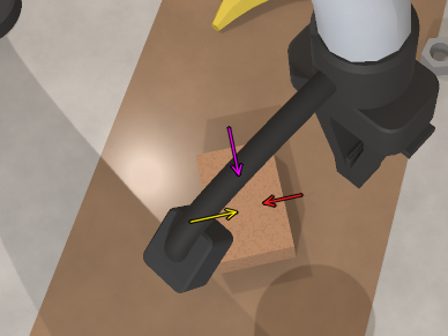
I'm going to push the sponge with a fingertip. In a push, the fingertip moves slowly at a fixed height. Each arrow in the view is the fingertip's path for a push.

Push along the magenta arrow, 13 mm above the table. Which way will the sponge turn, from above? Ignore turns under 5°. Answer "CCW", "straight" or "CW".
straight
